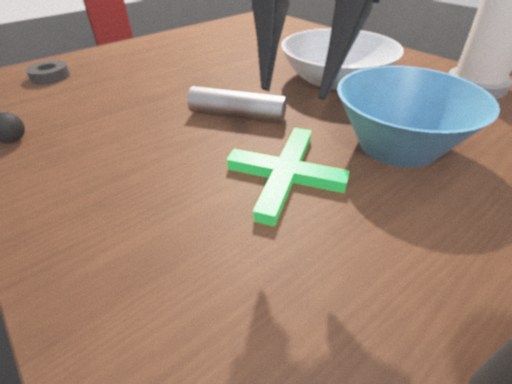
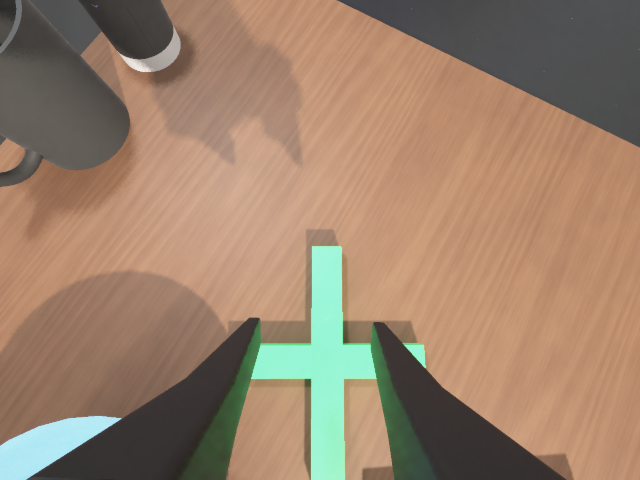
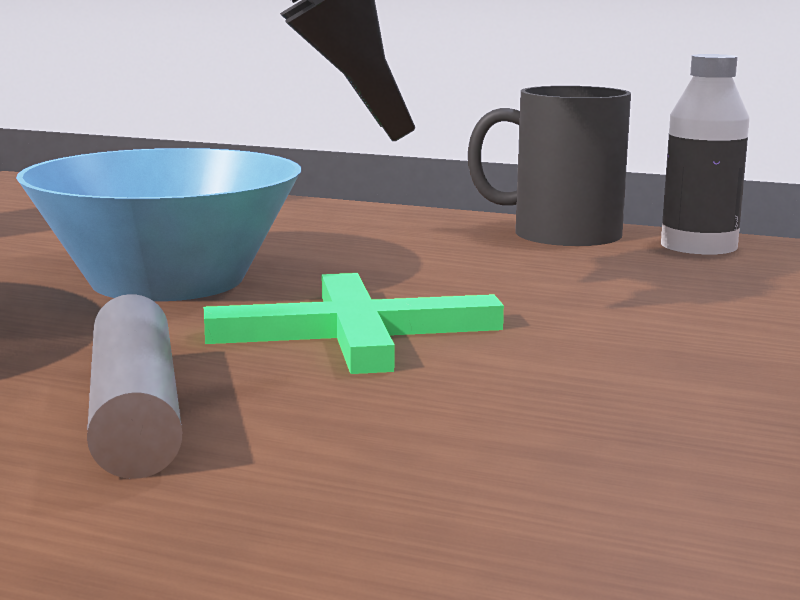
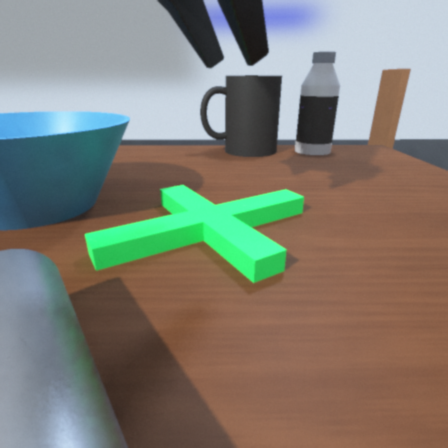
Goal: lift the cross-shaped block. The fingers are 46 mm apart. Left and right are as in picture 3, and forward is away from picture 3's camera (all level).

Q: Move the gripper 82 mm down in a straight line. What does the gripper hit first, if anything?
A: Nothing
